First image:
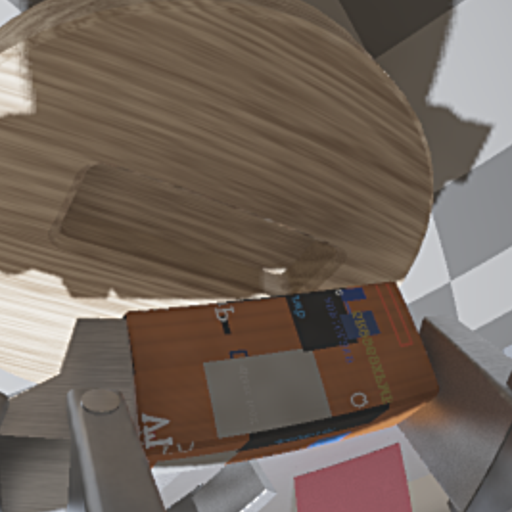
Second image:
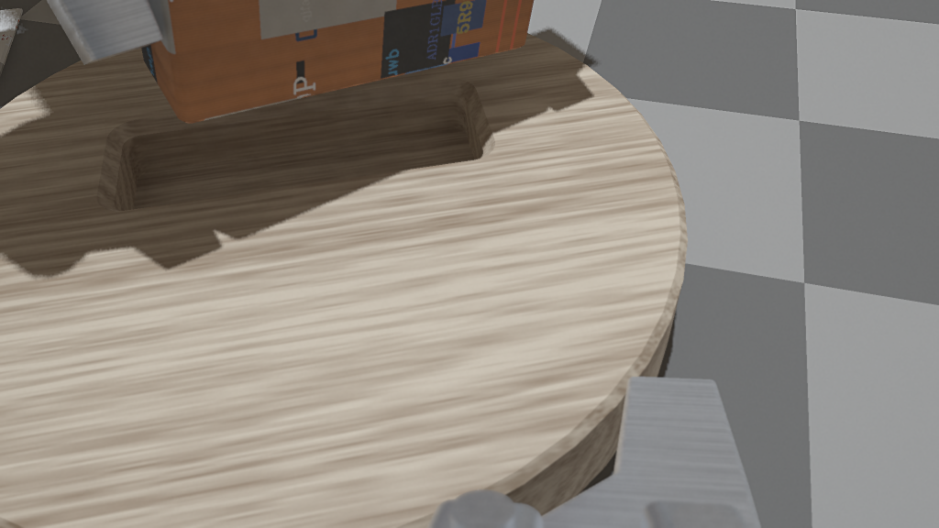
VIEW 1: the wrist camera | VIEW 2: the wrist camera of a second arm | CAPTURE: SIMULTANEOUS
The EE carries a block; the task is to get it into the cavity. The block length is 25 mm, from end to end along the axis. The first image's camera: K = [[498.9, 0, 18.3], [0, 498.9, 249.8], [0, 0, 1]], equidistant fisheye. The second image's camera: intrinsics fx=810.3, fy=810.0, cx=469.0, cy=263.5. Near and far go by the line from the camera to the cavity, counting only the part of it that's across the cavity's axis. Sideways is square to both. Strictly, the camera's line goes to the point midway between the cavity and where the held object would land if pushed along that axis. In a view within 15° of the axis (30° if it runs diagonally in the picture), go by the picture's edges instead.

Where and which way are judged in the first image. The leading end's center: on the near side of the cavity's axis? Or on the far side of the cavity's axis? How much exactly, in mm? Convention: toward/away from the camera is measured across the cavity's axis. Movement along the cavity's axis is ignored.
far side, 7 mm

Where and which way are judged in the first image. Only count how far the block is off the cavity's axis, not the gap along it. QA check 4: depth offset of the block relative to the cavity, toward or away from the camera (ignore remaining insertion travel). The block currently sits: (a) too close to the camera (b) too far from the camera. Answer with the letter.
b

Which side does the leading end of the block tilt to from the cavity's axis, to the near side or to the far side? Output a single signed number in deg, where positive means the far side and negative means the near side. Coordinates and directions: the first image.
-7

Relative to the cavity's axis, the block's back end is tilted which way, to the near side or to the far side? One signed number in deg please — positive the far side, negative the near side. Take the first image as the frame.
7

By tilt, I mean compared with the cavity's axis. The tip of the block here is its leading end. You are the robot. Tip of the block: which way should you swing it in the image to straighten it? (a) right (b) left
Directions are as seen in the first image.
a

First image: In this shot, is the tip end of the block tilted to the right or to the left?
It's tilted to the left.

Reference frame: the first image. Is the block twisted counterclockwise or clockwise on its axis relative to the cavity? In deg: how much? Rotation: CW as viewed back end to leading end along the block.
counterclockwise, 21°

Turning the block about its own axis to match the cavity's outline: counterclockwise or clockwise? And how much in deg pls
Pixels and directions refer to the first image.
clockwise, 21°
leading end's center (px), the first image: [262, 318]
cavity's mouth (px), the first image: [210, 249]
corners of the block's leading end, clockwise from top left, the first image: [126, 311], [392, 280], [359, 321], [118, 352]
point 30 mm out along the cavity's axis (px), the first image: [231, 380]
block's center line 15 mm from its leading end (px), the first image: [283, 388]
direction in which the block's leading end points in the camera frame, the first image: [-0.03, -0.79, 0.62]
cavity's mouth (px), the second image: [299, 139]
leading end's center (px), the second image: [347, 54]
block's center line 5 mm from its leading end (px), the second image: [348, 26]
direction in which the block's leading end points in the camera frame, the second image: [-0.13, 0.69, 0.71]
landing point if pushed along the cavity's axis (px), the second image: [358, 130]
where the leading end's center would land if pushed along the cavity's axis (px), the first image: [249, 260]

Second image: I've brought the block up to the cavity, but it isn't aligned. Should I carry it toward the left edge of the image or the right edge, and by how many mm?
The left edge, 10 mm

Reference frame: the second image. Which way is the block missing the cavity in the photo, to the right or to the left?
It's missing it to the right.
